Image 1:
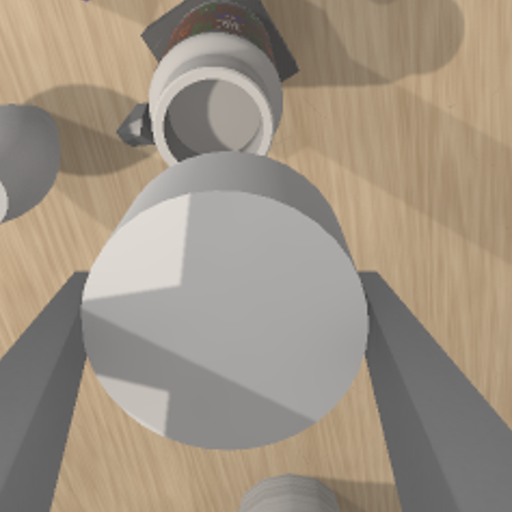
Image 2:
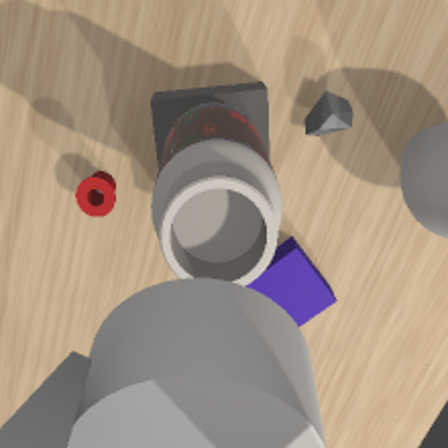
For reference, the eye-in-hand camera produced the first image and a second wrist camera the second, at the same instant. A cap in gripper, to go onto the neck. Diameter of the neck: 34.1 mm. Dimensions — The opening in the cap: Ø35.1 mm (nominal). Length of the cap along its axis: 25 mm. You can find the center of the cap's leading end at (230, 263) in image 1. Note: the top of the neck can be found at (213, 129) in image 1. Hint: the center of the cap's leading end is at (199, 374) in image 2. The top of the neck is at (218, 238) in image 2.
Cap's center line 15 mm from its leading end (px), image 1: (226, 299)
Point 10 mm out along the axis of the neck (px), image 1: (212, 140)
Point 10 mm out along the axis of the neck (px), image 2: (219, 250)
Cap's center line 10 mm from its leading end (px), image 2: (197, 411)
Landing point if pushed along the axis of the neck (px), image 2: (201, 231)
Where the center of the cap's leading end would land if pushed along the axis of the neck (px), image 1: (232, 127)
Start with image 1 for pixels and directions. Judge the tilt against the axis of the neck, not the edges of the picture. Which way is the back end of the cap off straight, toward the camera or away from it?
Toward the camera, by 7°.
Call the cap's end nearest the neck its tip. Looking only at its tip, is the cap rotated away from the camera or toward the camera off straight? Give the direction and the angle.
Away from the camera, 7°
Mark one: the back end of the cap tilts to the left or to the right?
left
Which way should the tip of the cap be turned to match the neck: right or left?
Left
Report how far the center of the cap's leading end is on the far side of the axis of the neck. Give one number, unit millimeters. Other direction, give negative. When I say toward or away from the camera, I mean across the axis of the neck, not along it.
-0.9
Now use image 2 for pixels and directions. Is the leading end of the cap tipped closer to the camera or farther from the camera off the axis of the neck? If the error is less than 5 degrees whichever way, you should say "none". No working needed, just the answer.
Closer
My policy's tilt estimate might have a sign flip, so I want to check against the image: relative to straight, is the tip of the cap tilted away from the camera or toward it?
The tip is tilted toward the camera.
